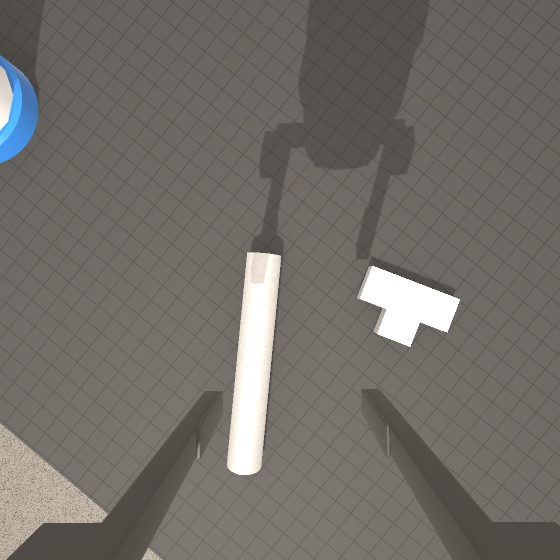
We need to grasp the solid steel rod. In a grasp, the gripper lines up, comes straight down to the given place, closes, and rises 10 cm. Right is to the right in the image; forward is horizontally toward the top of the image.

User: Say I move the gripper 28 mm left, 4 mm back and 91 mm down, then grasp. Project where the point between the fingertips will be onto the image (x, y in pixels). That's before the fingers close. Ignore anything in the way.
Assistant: (252, 363)

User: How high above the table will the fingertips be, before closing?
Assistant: 24 mm

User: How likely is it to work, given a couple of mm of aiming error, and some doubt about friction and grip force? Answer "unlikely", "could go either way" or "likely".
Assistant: unlikely

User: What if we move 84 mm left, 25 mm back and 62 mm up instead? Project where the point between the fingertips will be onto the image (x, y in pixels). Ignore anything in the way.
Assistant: (8, 559)

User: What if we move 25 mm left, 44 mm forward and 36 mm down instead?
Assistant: (248, 302)
